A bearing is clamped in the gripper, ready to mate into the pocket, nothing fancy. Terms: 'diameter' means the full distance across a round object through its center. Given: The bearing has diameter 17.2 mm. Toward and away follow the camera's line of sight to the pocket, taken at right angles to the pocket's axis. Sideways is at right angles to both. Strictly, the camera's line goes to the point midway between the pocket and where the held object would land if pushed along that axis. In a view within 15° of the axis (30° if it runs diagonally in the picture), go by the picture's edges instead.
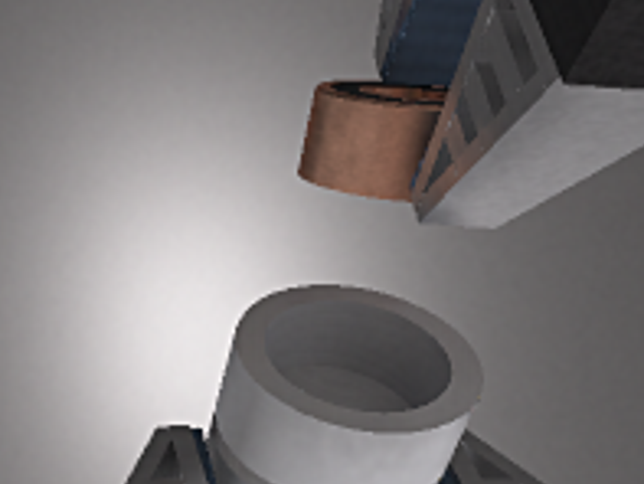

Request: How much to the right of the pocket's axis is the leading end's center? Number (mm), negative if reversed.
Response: -2.6

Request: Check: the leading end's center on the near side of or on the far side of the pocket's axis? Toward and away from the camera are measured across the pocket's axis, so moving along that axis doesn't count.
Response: Far side

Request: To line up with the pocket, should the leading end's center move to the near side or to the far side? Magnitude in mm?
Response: Near side, 14.0 mm

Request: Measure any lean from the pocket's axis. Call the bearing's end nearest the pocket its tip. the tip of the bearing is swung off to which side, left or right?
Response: right

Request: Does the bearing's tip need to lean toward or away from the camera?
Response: It needs to lean away from the camera.

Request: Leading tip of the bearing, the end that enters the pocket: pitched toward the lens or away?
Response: Toward the lens
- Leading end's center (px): (386, 182)
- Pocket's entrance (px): (356, 353)
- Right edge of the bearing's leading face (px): (479, 194)
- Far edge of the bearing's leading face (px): (394, 168)
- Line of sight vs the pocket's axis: 55.2°
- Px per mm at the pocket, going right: 10.8
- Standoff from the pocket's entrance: 10.8 mm
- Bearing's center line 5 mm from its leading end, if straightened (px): (402, 136)
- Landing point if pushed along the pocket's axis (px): (355, 273)
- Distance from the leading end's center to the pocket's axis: 14.3 mm
